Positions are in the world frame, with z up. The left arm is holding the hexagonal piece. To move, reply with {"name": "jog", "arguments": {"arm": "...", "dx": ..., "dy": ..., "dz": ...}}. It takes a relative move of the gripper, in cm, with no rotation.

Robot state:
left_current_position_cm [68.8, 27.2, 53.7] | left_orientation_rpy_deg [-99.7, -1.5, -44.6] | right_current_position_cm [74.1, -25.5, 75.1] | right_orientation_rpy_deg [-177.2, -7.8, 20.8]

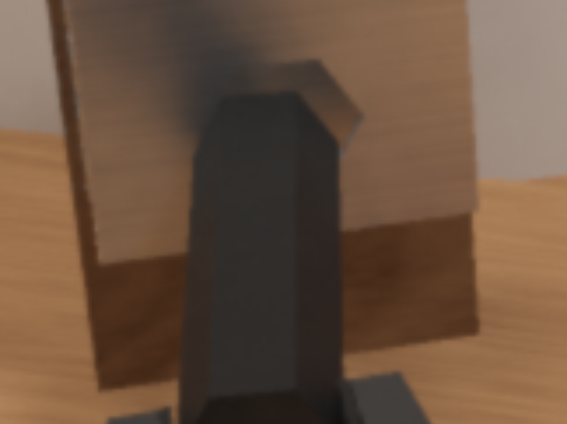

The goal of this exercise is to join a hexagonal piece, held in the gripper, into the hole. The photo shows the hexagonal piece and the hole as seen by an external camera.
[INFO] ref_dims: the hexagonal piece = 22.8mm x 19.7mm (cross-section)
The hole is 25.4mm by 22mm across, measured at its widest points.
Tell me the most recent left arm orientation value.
[-99.7, -1.5, -44.6]
